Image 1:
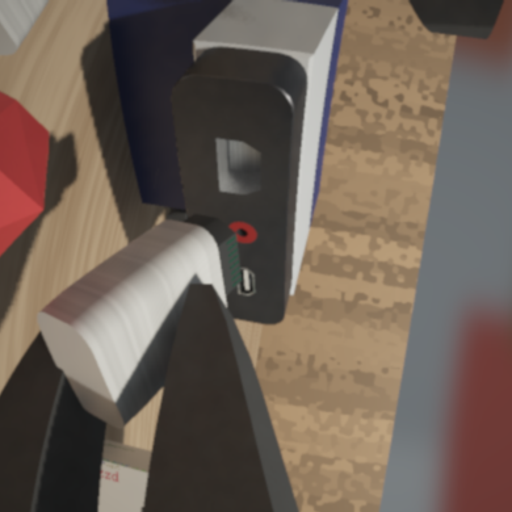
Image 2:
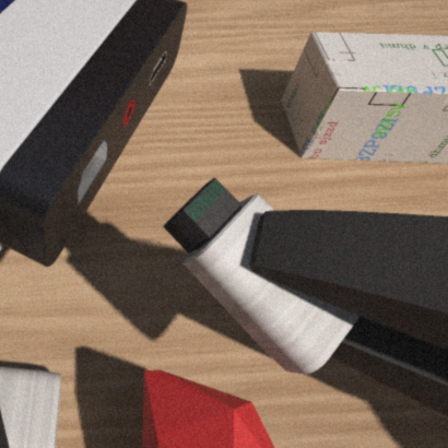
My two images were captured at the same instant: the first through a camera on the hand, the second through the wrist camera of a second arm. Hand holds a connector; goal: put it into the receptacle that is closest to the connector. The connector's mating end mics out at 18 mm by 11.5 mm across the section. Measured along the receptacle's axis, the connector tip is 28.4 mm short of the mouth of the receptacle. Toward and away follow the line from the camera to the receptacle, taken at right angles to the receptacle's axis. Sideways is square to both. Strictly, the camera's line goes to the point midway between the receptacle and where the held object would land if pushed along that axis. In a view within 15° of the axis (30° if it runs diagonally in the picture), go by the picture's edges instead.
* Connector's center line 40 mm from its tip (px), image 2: (309, 320)
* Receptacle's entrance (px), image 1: (239, 168)
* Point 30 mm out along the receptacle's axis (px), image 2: (193, 211)
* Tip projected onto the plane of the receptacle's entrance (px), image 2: (94, 159)
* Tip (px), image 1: (219, 252)
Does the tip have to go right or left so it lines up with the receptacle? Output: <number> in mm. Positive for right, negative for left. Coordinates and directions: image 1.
-3.7
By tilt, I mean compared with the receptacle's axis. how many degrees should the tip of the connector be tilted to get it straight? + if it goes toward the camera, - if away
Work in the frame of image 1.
+9°
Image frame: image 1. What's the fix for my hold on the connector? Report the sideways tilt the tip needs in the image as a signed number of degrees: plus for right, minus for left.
-23°
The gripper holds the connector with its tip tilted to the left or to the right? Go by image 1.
The tip is tilted to the right.
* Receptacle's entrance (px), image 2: (93, 168)
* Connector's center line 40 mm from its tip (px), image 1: (96, 357)
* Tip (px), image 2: (191, 199)
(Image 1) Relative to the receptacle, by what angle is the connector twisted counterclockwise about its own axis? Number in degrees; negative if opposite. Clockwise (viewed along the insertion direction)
+12
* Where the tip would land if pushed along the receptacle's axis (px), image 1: (251, 172)
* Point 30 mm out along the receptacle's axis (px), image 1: (202, 252)
